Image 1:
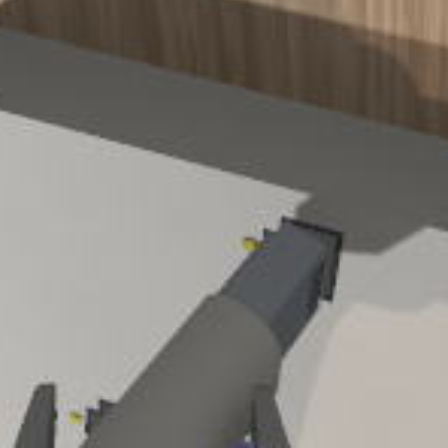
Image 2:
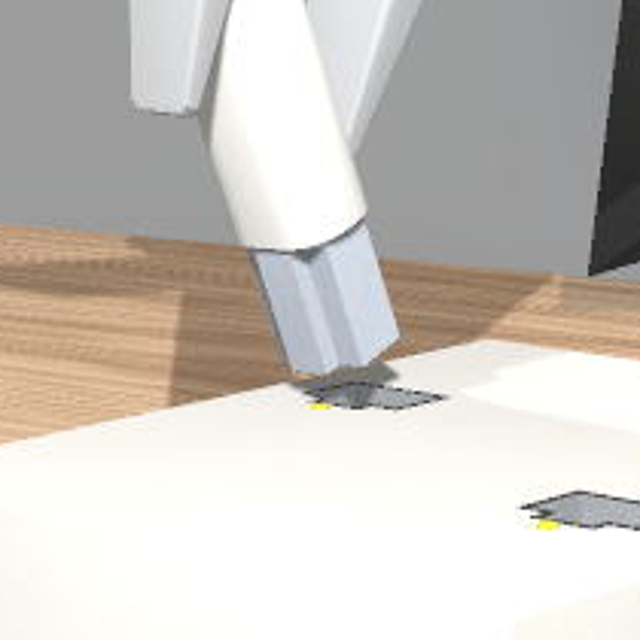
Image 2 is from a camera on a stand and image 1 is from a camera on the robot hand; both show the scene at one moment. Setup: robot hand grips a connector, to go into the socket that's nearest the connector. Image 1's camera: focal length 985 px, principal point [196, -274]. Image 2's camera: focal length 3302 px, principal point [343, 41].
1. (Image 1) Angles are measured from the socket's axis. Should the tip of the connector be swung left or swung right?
It should be swung left.

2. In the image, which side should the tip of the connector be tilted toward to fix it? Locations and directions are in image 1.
Left

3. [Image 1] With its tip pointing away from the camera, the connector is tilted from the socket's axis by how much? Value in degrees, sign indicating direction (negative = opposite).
+1

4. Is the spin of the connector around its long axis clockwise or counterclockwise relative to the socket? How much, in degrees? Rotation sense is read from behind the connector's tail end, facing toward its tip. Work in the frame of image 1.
2 degrees counterclockwise

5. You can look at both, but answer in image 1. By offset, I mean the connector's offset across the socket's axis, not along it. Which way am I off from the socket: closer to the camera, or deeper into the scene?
Closer to the camera.

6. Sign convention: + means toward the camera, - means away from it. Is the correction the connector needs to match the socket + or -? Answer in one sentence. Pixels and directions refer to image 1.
The correction is -.

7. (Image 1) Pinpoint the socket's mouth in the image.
[307, 259]

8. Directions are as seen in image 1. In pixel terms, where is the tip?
[302, 263]

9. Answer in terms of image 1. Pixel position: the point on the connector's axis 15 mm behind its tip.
[242, 342]

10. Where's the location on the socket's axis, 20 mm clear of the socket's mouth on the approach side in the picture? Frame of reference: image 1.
[280, 393]

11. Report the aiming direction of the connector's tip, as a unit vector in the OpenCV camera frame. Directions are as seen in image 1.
[0.59, -0.25, 0.76]

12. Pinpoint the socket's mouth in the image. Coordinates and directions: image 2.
[375, 395]

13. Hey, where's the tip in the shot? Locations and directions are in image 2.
[341, 350]

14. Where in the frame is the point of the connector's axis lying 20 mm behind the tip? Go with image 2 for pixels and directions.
[290, 185]

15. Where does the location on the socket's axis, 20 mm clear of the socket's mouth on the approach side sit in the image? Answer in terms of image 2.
[372, 211]

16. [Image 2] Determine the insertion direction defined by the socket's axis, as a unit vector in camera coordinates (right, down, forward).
[0.01, 1.00, 0.09]

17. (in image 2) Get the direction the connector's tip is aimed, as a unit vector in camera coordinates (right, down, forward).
[0.27, 0.90, 0.33]

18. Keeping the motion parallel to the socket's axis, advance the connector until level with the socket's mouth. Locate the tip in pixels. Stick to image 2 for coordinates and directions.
[342, 391]

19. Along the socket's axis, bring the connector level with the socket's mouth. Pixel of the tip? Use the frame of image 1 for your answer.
[308, 236]

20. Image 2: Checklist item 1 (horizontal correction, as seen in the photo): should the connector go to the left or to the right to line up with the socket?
Right

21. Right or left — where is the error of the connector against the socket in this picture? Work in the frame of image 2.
Left
